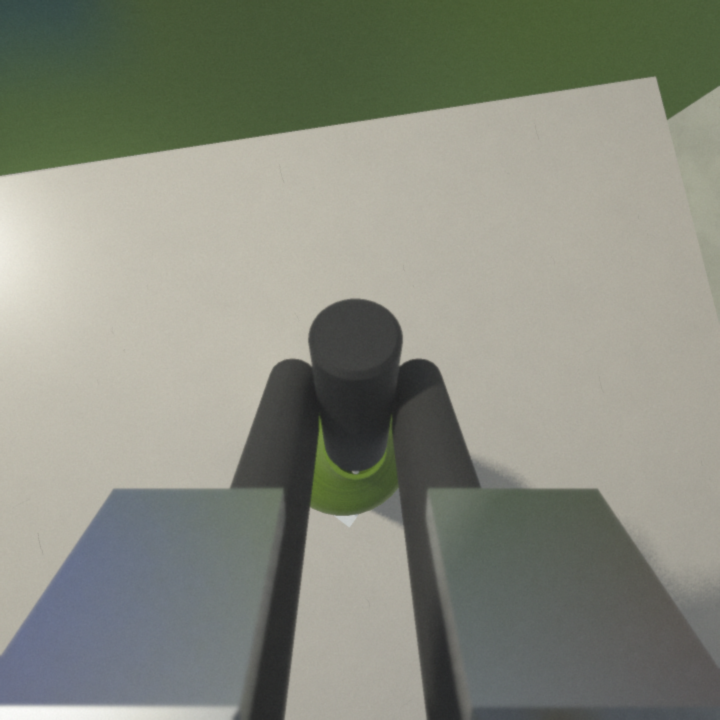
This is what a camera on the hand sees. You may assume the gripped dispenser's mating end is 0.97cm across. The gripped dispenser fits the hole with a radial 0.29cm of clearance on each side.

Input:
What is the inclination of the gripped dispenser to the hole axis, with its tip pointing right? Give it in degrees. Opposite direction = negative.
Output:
+5

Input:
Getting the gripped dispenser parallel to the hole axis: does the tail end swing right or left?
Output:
Right

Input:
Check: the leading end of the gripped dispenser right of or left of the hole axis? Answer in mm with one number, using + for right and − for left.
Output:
-1.1

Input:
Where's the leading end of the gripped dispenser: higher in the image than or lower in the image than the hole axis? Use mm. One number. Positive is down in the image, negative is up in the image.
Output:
+5.9

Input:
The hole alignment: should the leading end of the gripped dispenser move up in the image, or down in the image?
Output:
Up

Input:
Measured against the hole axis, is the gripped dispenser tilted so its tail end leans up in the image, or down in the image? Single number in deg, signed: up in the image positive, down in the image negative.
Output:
+20
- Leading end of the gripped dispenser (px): [355, 470]
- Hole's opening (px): [356, 447]
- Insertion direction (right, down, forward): [-0.08, 0.14, 0.99]
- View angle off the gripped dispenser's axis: 17°
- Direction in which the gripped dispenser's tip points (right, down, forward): [0.00, 0.48, 0.88]

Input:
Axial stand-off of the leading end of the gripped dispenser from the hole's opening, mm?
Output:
Can't tell exactly when looking along the axis: about 0 to 12 mm. A look from the side would help.
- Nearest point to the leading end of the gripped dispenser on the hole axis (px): [359, 448]
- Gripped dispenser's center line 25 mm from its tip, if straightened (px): [364, 477]
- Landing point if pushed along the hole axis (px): [352, 468]
